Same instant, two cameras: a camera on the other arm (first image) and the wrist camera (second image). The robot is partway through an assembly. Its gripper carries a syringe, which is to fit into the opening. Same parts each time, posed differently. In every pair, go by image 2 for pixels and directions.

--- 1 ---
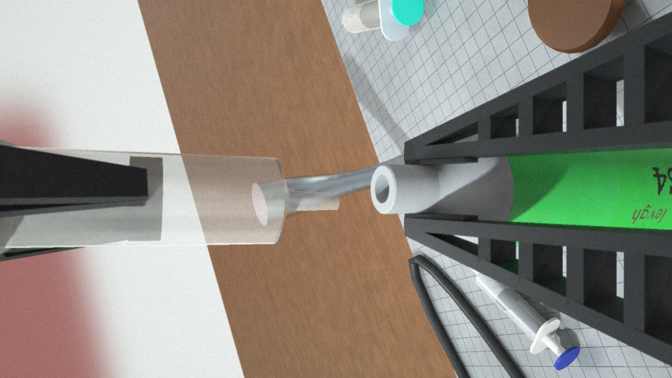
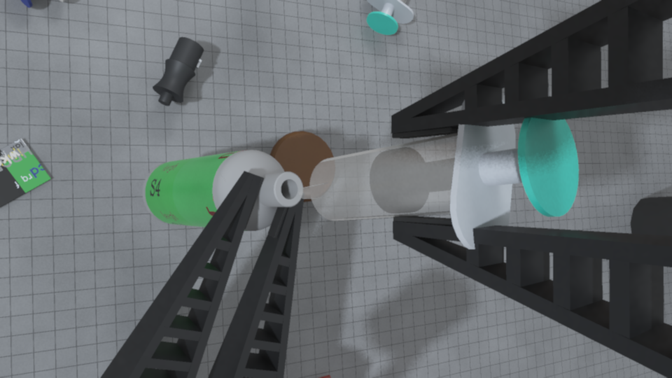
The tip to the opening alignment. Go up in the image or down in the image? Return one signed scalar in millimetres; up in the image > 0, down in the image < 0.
1.4

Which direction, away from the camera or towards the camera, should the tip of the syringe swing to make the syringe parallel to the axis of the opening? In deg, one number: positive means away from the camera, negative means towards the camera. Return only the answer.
3

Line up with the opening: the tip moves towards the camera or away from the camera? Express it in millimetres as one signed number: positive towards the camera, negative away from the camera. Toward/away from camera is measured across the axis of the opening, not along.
-3.4
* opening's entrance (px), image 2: (289, 189)
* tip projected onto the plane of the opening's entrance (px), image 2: (281, 193)
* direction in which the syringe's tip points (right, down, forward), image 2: [-0.66, 0.09, 0.75]
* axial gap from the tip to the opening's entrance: 13.1 mm

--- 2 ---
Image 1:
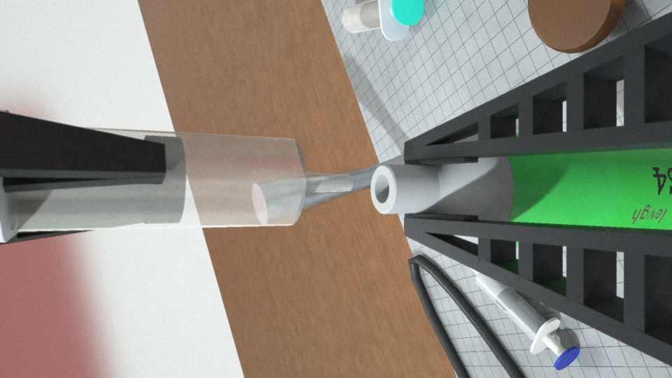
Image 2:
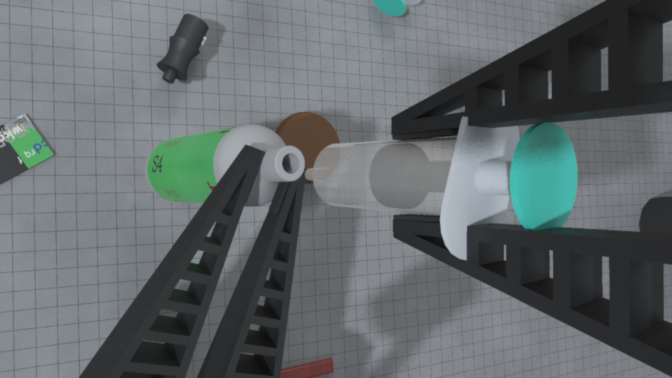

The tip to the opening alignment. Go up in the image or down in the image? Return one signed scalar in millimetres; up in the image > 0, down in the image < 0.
3.8

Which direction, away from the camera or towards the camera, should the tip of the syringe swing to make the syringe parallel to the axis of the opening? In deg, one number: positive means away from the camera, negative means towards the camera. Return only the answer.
0

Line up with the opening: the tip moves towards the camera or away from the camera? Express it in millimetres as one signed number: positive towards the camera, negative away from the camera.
0.0
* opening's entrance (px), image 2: (290, 163)
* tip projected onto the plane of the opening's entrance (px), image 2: (291, 174)
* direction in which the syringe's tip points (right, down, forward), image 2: [-0.62, -0.03, 0.78]
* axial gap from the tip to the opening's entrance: 10.5 mm
